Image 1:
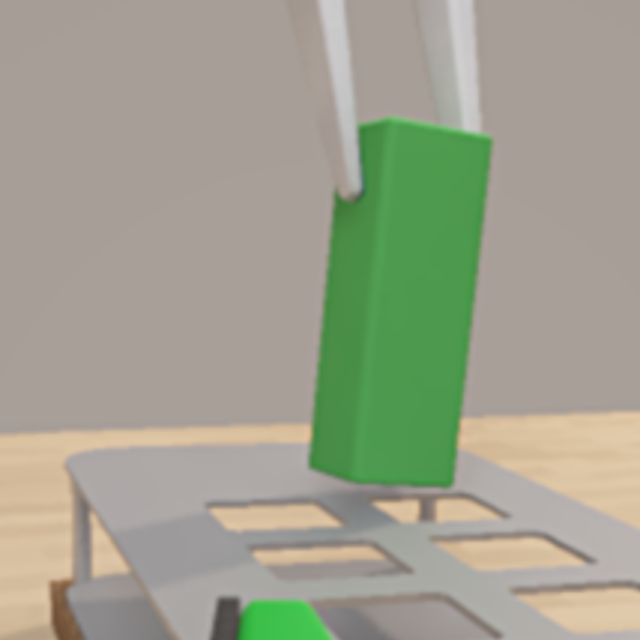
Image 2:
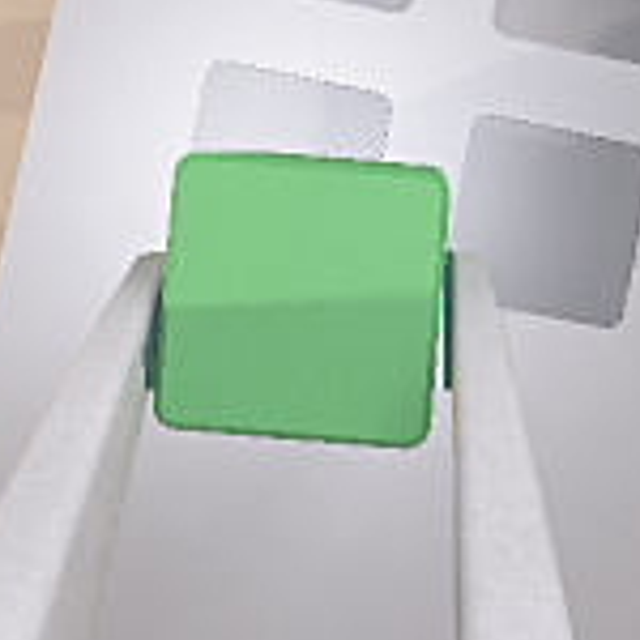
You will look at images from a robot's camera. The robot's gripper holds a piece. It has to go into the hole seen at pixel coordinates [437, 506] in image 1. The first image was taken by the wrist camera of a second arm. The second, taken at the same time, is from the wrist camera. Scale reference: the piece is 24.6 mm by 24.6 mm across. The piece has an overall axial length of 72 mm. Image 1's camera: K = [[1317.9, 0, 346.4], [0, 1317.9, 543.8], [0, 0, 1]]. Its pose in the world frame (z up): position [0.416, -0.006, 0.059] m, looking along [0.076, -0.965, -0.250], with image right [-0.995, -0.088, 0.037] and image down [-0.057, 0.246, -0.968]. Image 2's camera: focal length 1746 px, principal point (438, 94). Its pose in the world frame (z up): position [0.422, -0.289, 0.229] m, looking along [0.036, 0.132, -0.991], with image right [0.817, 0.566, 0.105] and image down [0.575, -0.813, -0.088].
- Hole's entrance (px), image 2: (284, 169)
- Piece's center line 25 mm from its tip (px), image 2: (333, 266)
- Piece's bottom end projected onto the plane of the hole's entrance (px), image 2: (343, 253)
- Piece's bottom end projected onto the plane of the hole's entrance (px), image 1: (378, 498)

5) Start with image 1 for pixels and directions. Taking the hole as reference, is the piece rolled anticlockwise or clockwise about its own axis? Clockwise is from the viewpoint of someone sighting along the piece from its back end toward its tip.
Anticlockwise

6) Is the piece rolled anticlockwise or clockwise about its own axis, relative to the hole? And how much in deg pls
6.3 degrees anticlockwise

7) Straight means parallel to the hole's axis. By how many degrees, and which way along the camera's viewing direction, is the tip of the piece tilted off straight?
5.9° toward the camera

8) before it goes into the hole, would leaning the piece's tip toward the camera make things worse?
yes
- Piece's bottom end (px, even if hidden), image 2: (345, 253)
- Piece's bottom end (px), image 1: (379, 478)
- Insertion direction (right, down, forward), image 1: [-0.04, 0.97, 0.25]
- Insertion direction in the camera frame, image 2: [-0.11, 0.09, 0.99]

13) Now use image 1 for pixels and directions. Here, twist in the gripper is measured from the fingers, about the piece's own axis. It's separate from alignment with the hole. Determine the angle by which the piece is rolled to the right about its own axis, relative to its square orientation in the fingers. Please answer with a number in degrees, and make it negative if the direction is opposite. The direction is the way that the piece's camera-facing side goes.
-4.9
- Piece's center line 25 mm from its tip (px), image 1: (391, 361)

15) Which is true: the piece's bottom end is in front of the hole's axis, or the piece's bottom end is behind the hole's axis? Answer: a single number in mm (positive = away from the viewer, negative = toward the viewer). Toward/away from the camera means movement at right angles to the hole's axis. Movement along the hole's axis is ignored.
5

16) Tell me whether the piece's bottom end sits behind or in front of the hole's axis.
Behind
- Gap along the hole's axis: 4 mm
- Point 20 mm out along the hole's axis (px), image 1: (442, 412)
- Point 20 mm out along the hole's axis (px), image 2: (287, 161)

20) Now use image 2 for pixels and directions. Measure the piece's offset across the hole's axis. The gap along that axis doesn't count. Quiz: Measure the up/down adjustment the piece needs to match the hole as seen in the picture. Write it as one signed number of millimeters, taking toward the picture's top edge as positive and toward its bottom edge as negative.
+11 mm
